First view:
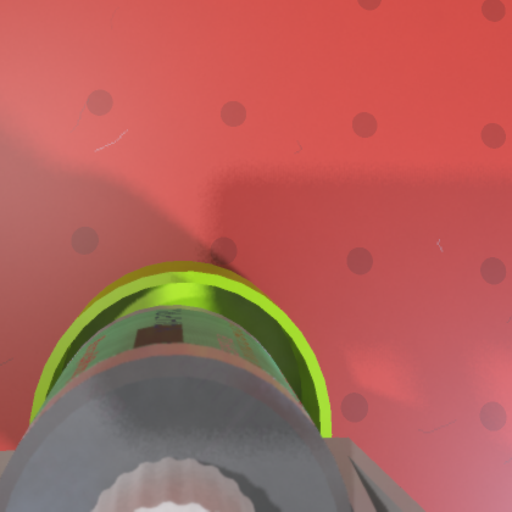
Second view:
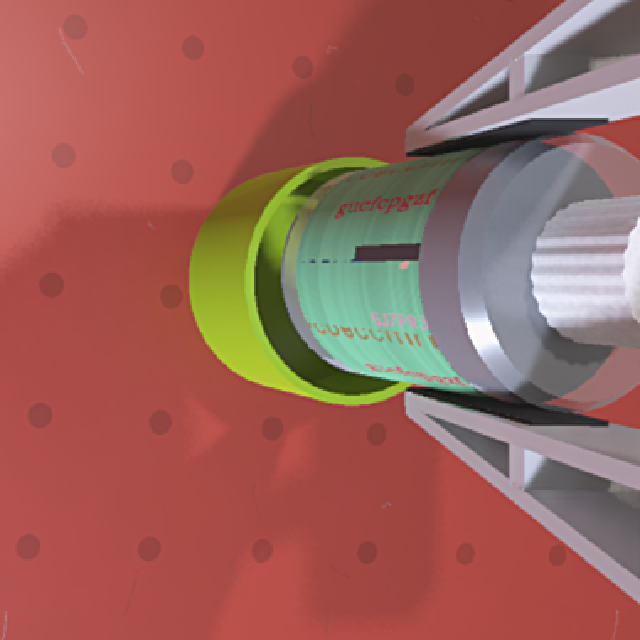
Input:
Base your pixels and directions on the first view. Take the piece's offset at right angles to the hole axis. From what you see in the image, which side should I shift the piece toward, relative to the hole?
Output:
The right

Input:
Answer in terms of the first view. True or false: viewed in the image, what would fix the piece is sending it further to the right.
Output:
True
